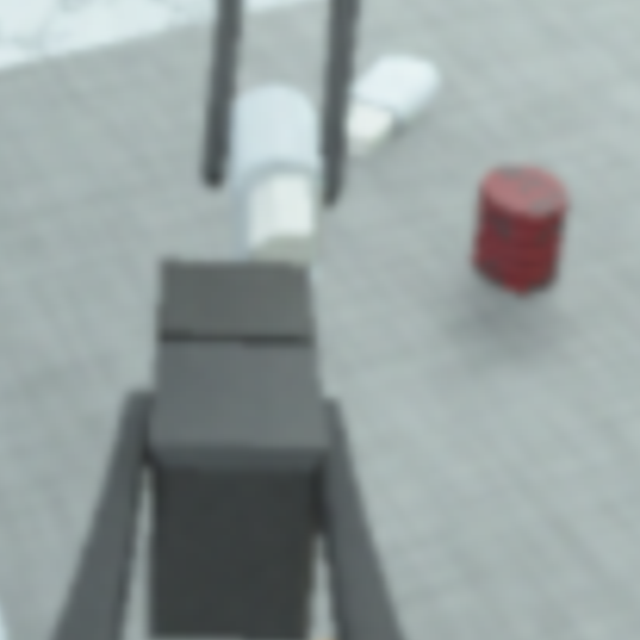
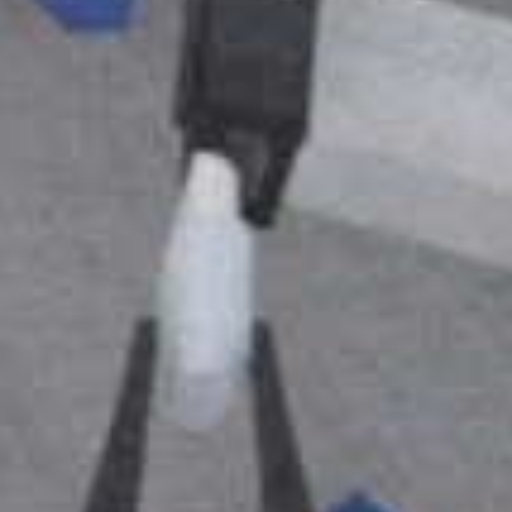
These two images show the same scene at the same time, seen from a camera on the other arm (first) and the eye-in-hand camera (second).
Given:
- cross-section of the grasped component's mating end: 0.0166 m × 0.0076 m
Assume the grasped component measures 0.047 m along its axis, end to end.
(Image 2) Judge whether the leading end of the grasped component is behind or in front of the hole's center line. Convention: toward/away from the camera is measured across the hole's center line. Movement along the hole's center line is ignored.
In front
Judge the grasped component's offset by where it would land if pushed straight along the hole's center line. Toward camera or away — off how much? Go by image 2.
4.7 mm toward the camera.
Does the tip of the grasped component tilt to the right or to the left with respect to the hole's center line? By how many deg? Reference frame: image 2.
0.0°
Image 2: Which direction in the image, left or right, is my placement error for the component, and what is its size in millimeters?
Left, 6.0 mm
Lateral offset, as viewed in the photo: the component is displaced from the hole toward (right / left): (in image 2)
Left
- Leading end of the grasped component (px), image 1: (281, 287)
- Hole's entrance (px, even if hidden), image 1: (229, 355)
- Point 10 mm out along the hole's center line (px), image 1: (229, 314)
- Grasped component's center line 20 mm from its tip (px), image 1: (276, 217)
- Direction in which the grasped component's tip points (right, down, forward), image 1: [-0.03, 0.56, -0.83]
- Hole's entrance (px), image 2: (240, 169)
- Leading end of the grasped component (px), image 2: (206, 191)
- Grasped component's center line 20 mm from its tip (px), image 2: (203, 273)
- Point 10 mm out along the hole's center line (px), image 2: (240, 206)
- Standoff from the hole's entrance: 11.5 mm
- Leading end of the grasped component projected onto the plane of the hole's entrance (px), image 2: (207, 149)
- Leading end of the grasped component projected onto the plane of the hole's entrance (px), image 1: (285, 333)
